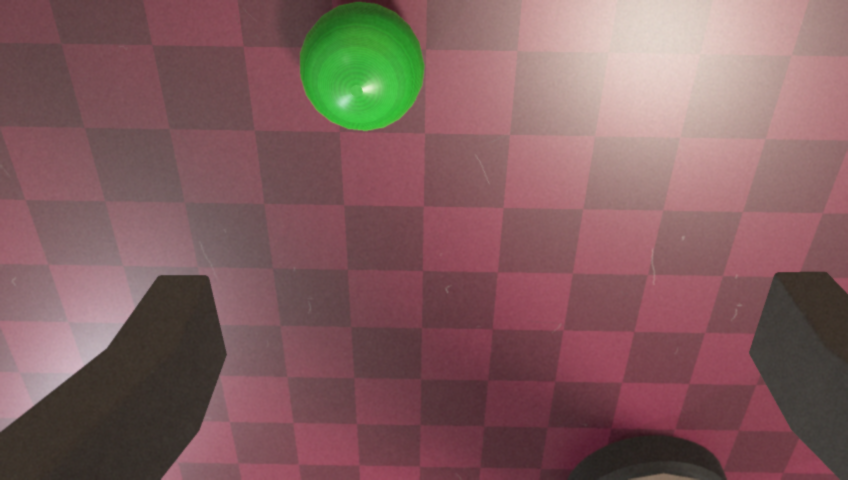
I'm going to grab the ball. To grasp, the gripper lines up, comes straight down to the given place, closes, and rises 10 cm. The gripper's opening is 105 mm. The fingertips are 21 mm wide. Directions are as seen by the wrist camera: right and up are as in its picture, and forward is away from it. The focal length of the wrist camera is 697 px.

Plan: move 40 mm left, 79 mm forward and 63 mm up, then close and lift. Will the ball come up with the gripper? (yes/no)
no
